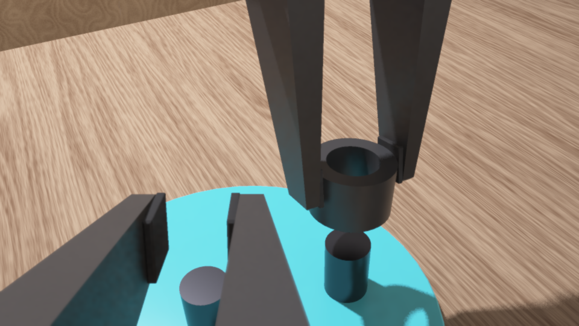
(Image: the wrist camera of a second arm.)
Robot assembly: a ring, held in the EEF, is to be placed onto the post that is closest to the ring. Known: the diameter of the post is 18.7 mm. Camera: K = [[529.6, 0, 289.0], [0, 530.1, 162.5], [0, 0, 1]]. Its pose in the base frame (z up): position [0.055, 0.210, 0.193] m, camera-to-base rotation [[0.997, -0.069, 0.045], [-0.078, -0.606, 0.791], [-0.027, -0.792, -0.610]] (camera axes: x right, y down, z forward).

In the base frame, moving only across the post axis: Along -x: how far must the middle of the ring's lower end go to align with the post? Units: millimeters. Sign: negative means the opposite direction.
-0.4
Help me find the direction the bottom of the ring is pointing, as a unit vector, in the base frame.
[-0.05, -0.07, -1.00]
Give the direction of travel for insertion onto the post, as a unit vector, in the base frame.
[0.00, 0.00, -1.00]
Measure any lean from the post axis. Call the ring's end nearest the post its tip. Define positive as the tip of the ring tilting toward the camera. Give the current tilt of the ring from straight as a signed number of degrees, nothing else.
4
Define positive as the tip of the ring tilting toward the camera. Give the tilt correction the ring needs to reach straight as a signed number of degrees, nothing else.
-4
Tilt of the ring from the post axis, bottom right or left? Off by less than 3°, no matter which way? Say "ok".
ok
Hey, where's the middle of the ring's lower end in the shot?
(348, 205)
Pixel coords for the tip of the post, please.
(347, 243)
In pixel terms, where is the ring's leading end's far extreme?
(350, 181)
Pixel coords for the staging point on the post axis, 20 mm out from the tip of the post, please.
(350, 206)
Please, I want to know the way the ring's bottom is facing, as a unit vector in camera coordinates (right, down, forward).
[-0.02, 0.83, 0.55]
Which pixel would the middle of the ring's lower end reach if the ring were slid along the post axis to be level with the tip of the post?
(346, 242)
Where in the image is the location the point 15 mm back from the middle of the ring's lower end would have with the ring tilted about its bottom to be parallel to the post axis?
(350, 175)
